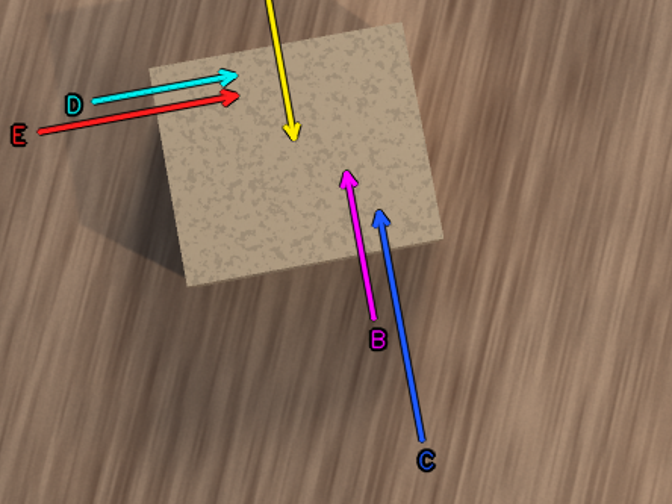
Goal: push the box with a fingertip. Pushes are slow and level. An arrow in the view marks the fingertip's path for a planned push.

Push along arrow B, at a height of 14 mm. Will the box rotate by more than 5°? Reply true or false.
true
